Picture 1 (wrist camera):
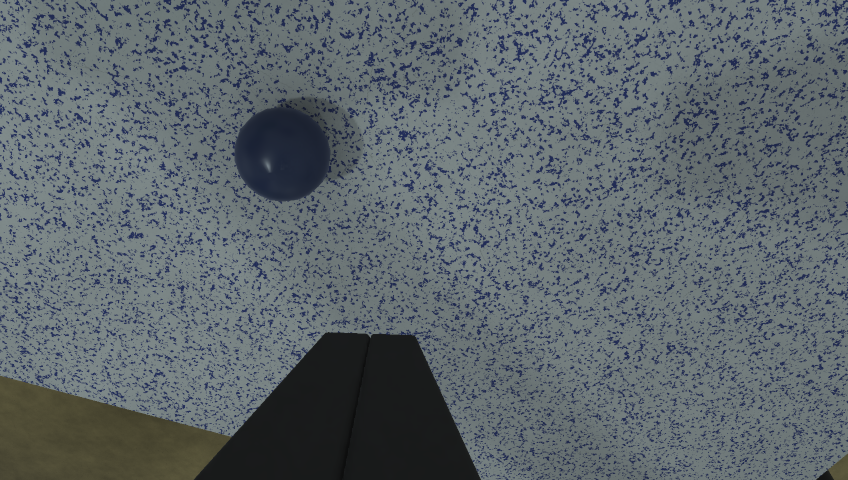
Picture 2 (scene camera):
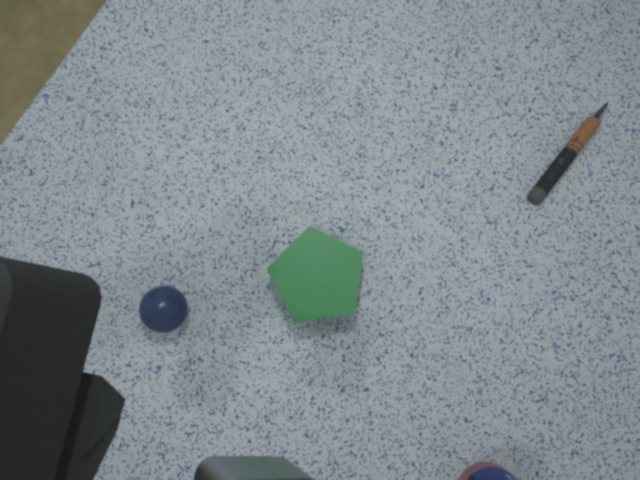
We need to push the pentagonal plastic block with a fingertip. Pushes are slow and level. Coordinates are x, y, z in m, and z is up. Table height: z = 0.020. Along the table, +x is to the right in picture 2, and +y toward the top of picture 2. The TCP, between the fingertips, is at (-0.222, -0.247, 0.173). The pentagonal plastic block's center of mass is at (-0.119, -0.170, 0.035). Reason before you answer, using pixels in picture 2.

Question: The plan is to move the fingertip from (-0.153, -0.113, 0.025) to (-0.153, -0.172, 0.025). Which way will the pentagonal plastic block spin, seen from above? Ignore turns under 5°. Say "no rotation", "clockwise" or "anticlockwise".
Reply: Center of mass: (317, 277)
Path: (276, 208) to (276, 281)
Looking along the push, its line passes 0.033 m right of the center of mass.
Pushing on the right turns it counterclockwise.
Answer: anticlockwise
